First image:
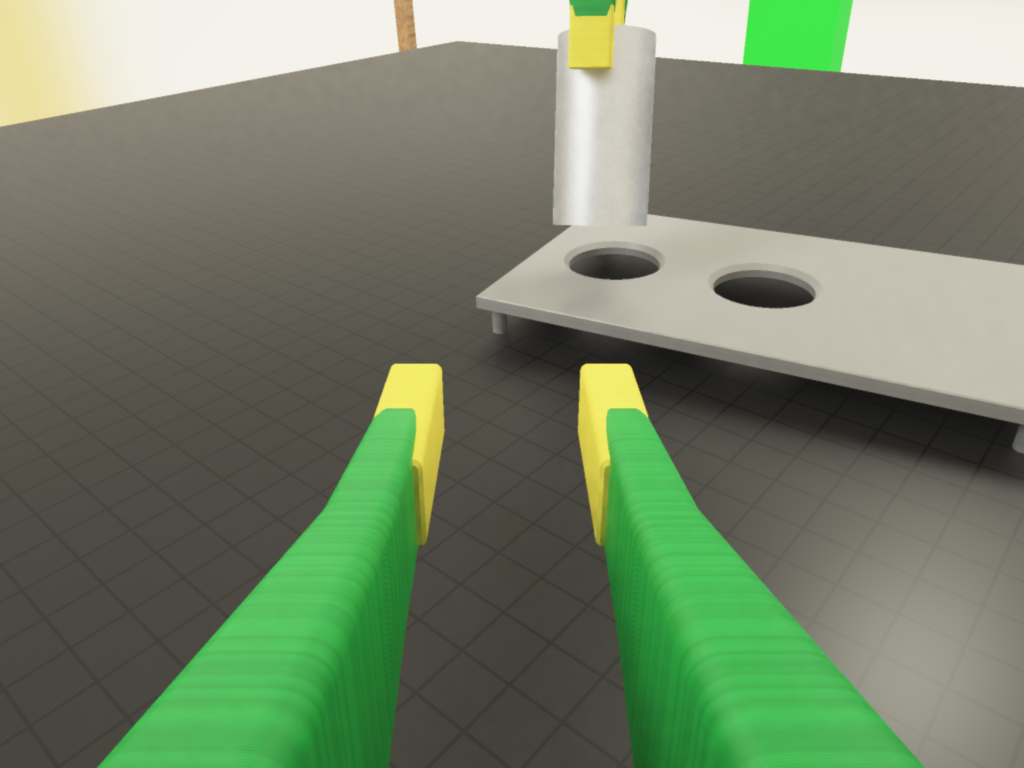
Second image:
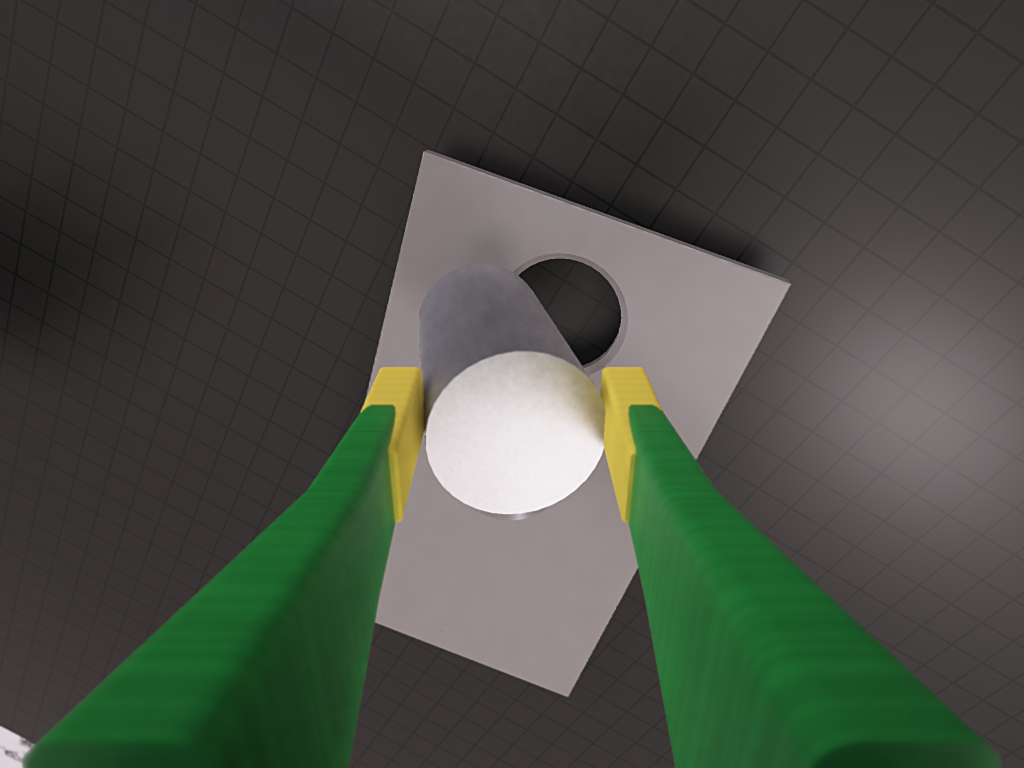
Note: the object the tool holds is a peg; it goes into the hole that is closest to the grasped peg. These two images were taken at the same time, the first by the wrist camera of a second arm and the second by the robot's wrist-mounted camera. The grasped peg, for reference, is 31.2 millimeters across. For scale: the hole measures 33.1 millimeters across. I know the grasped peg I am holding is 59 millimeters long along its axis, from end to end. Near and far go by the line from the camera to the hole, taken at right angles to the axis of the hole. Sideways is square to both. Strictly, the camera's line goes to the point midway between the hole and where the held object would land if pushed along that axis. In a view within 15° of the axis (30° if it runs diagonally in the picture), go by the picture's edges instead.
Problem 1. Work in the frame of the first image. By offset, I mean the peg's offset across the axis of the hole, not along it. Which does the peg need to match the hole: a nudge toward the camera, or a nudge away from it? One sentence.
It needs a nudge away from the camera.
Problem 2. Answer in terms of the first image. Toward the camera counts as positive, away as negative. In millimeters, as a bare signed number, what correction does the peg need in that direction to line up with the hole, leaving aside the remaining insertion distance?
-17.5
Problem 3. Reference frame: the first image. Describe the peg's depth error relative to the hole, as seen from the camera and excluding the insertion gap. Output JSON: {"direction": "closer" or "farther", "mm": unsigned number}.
{"direction": "closer", "mm": 17.5}
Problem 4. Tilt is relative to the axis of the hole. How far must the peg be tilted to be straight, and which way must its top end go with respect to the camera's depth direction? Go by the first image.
19 degrees, top end toward the camera
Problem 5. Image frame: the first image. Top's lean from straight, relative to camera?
19° away from the camera.
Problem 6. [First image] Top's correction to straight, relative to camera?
19° toward the camera.
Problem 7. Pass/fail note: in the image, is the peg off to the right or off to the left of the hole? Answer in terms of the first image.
Off to the left
